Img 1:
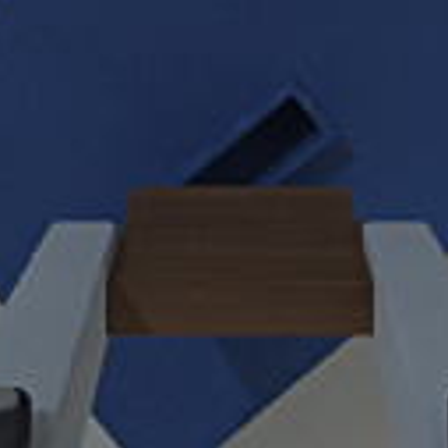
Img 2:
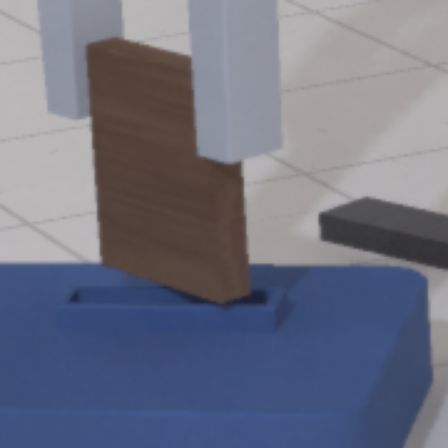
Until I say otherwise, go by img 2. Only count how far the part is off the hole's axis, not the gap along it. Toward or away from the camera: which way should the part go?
Toward the camera

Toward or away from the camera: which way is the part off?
Away from the camera

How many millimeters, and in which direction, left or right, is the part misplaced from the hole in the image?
0.7 mm, right
